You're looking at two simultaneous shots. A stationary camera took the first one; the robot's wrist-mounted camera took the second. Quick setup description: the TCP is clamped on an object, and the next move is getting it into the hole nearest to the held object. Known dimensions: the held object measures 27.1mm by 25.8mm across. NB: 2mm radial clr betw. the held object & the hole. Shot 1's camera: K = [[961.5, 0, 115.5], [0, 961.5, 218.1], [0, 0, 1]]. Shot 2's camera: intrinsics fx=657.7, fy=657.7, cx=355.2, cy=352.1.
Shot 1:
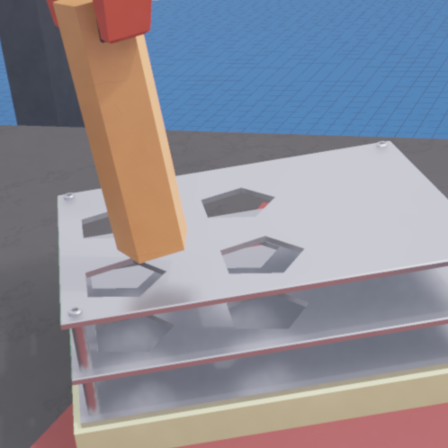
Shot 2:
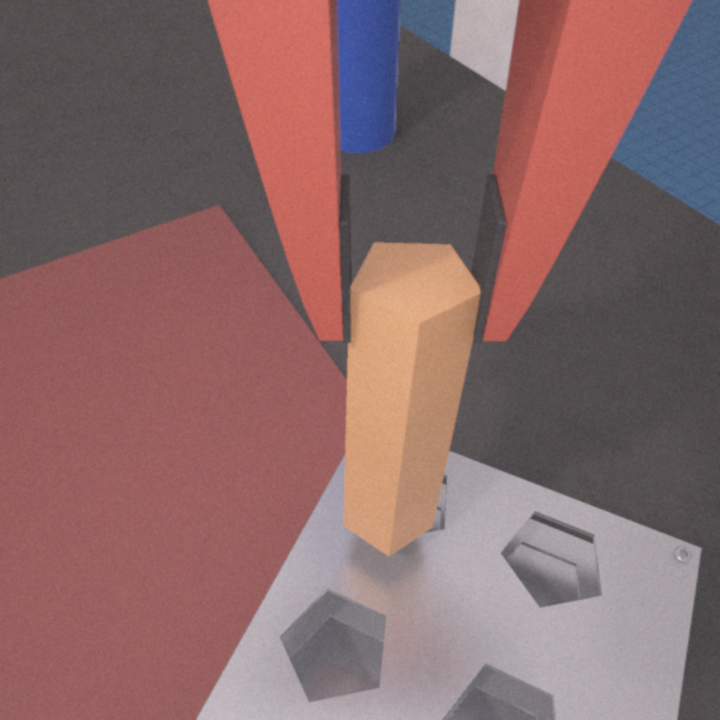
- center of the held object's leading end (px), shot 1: (154, 244)
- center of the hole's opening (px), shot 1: (122, 278)
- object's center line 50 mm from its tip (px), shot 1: (124, 116)
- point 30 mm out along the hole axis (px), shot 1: (110, 205)
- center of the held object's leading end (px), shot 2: (387, 513)
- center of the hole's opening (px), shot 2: (405, 497)
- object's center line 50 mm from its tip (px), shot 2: (399, 409)
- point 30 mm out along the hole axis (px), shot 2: (410, 448)
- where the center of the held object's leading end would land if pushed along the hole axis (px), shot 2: (386, 531)
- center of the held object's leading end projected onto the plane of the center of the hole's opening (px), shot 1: (159, 273)
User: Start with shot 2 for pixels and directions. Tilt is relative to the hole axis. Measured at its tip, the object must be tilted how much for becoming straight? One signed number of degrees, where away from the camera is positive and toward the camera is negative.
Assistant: +4.3°
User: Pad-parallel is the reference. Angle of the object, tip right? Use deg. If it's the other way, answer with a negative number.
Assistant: -2.0
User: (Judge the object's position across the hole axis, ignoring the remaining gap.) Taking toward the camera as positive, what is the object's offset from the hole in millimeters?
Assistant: 12.8 mm
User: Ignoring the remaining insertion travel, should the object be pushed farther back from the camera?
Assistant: Yes.
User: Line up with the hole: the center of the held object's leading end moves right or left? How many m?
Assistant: right, 0.0052 m
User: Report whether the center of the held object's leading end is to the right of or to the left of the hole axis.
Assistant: left
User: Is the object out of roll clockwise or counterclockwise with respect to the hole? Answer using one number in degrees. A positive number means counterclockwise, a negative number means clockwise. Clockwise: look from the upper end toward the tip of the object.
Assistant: 24.9
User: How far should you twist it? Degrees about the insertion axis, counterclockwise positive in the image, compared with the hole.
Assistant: -24.9
